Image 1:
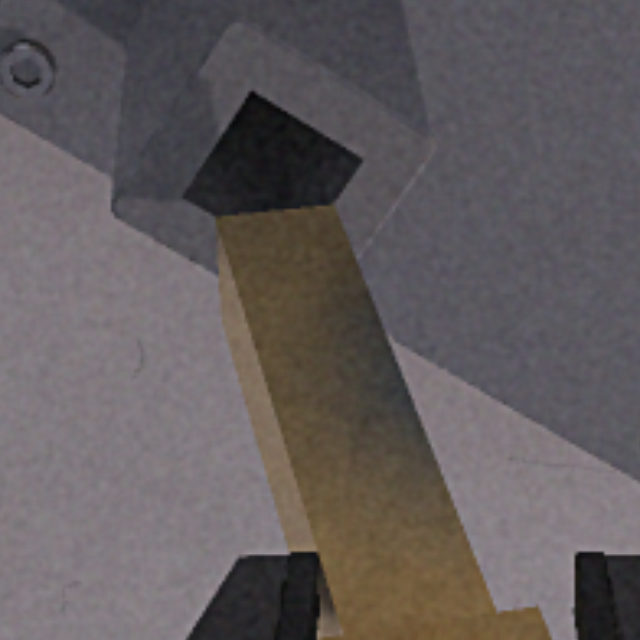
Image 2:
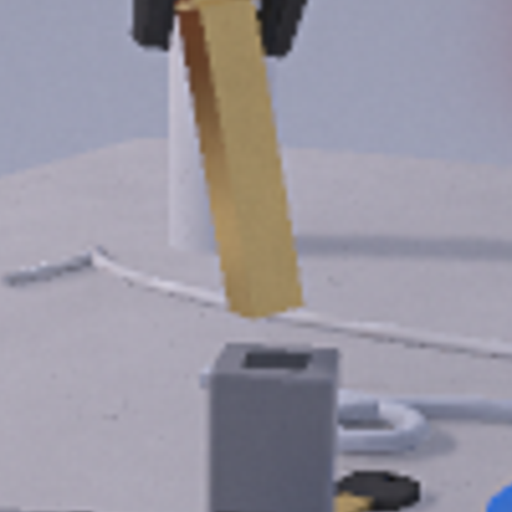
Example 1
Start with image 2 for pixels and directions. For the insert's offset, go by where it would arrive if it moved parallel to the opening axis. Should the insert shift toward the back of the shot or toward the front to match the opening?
Toward the front

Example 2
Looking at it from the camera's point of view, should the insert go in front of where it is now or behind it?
front

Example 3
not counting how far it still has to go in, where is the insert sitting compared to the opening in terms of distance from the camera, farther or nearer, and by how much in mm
farther, 3.2 mm

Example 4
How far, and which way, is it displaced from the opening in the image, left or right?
1.7 mm left

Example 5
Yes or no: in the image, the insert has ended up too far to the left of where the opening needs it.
Yes

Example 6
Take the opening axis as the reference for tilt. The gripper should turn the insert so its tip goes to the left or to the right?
So the tip goes to the left.

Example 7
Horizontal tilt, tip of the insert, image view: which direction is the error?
Right
